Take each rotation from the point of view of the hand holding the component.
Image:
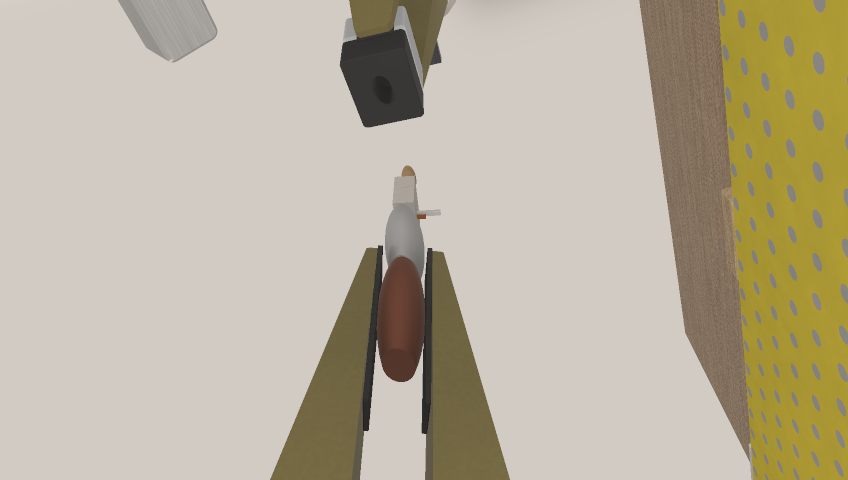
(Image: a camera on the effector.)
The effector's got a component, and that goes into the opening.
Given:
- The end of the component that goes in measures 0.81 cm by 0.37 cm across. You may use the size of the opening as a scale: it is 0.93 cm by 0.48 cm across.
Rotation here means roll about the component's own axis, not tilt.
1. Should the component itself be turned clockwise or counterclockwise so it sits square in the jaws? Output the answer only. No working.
clockwise
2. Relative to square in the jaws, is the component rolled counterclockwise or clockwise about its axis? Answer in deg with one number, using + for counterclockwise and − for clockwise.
8
